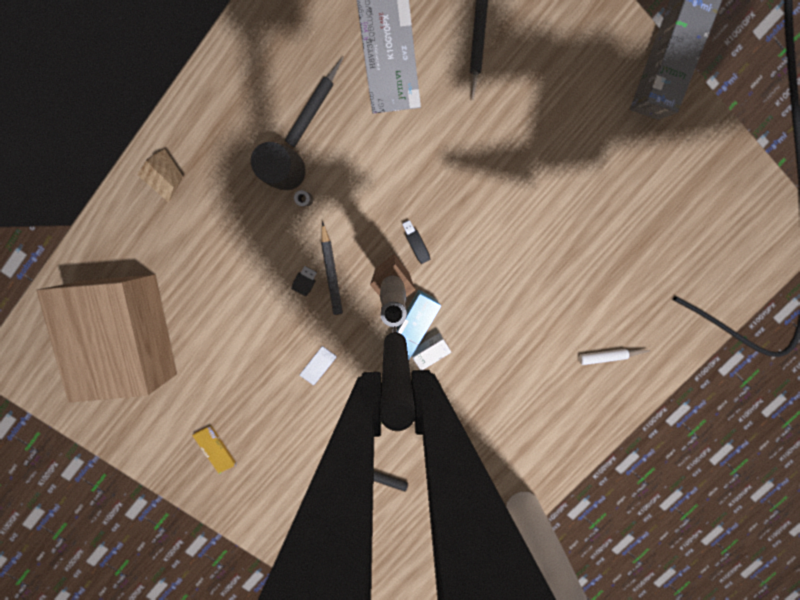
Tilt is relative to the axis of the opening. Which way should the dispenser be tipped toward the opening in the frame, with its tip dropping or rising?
dropping

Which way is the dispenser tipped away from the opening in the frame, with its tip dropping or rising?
rising

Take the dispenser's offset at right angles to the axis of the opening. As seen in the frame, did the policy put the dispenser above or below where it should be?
Below

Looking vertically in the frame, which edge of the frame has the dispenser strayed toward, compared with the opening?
The bottom edge

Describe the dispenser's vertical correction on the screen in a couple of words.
Move it up
